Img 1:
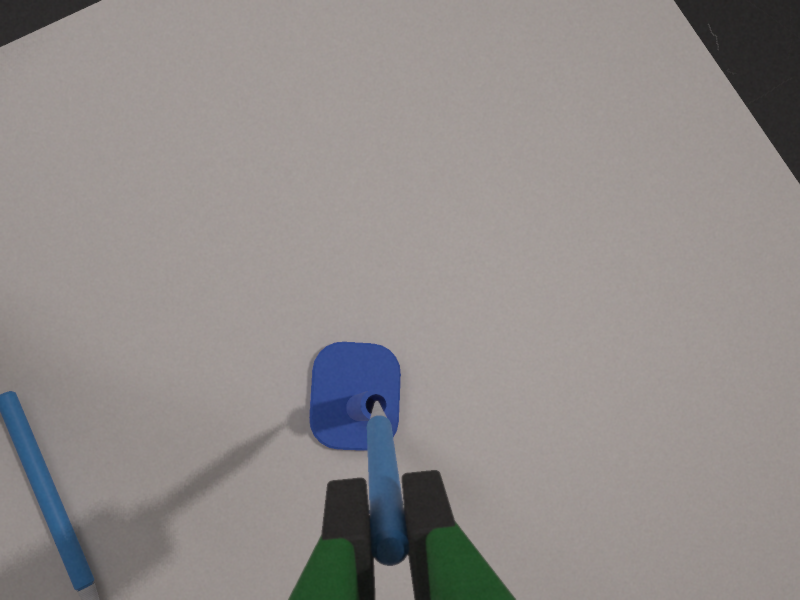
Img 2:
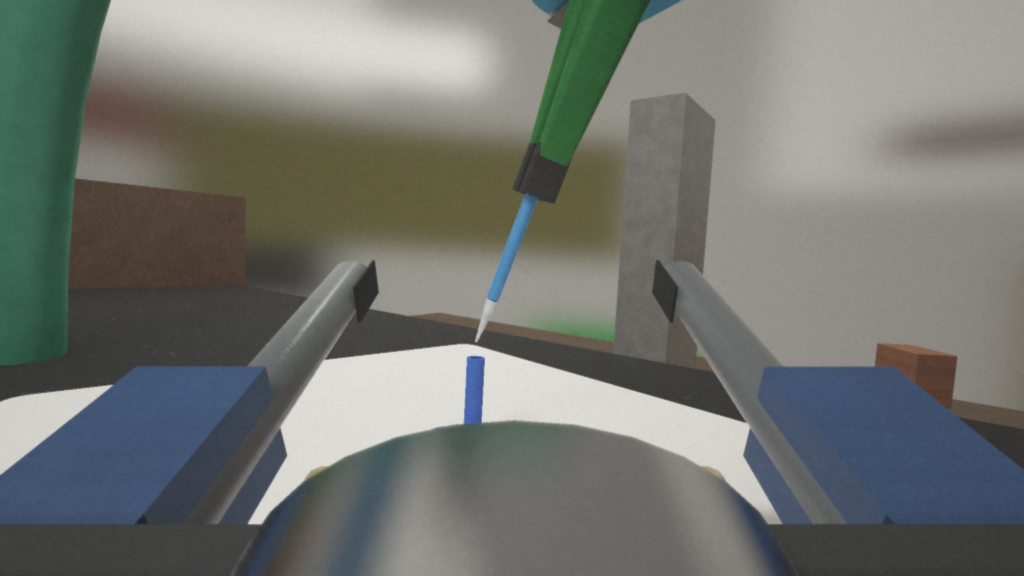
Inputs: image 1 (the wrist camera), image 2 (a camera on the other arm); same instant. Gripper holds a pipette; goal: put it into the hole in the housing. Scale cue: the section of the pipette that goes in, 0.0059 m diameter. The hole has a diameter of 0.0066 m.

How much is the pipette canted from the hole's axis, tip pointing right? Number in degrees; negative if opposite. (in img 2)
-17.5
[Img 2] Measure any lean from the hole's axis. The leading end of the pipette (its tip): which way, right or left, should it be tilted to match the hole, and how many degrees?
Right, 17.5°
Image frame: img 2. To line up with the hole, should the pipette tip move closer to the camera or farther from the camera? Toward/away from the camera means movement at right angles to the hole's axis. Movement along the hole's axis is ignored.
Farther
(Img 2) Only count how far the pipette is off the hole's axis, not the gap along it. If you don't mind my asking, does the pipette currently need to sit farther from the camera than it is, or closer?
farther
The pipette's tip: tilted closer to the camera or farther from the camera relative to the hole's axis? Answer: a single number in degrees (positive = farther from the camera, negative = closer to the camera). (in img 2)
5.0
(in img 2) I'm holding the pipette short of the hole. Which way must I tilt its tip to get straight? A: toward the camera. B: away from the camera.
A
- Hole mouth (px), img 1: [376, 404]
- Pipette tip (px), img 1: [376, 402]
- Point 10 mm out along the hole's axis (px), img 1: [380, 403]
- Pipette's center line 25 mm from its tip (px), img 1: [379, 427]
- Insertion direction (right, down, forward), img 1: [-0.17, 0.17, 0.97]
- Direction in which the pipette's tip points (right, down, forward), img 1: [-0.05, -0.13, 0.99]
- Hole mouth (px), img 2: [475, 357]
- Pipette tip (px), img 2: [476, 341]
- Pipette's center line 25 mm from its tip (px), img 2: [492, 298]
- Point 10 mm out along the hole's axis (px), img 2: [476, 339]
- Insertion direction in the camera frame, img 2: [-0.05, 1.00, 0.07]
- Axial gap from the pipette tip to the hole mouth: 0.0088 m
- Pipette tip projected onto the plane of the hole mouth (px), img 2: [475, 358]
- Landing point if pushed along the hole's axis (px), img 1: [372, 403]
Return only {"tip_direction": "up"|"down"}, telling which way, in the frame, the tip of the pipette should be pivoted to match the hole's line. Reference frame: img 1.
{"tip_direction": "down"}
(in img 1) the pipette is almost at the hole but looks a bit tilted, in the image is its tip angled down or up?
its tip is angled up.
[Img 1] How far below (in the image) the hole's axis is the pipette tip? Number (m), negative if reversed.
-0.0004
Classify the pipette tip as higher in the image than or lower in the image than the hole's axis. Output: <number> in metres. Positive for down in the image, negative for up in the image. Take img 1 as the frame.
-0.0004
